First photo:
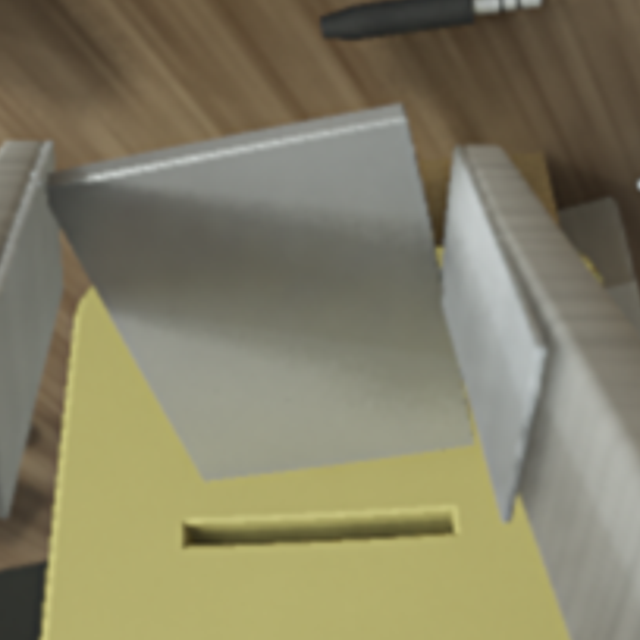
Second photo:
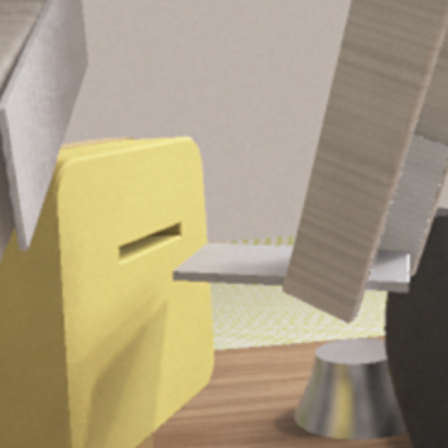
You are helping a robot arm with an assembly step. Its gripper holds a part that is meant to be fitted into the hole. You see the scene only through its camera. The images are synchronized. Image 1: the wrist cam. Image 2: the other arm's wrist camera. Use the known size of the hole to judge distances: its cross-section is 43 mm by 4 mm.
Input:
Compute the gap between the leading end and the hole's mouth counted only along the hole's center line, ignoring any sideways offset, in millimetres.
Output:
14.0 mm

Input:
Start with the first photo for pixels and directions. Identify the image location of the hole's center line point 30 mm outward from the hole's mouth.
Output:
(308, 437)

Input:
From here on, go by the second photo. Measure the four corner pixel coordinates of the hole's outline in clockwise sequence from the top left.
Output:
(119, 248), (180, 223), (181, 235), (120, 262)

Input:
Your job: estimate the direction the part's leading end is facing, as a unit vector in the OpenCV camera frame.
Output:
[-0.98, 0.01, 0.19]

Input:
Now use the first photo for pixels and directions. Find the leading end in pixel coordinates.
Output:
(336, 457)

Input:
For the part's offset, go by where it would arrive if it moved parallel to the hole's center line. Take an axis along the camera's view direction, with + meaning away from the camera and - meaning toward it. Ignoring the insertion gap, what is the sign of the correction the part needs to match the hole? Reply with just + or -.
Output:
-

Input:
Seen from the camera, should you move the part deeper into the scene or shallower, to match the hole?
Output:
Shallower

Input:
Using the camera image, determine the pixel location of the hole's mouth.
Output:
(319, 527)

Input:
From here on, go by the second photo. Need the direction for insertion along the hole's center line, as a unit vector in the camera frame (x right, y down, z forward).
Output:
[-0.94, 0.09, 0.34]

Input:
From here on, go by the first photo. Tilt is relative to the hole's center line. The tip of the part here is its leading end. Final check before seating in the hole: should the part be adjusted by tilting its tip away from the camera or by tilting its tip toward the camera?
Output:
It should be adjusted by tilting its tip 5° away from the camera.

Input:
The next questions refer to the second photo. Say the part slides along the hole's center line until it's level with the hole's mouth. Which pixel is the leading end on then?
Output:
(148, 260)

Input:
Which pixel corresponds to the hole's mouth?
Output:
(152, 241)

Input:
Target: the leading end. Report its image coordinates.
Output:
(190, 260)

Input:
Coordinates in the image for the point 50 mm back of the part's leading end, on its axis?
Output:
(357, 267)

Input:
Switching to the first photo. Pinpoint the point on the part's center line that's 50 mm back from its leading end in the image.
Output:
(250, 236)

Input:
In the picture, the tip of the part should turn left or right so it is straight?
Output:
left

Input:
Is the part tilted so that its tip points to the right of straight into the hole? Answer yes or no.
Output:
yes

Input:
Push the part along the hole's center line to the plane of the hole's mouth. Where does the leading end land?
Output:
(340, 498)

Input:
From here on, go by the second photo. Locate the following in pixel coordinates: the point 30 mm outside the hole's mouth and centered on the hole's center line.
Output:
(243, 240)

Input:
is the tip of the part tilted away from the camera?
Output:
no

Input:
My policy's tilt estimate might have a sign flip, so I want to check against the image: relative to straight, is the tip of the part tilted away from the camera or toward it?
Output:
The tip is tilted toward the camera.

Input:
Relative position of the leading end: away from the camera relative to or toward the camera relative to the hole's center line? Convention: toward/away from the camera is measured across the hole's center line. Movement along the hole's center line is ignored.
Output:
Toward

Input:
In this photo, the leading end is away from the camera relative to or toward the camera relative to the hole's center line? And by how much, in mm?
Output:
Toward, 2.5 mm
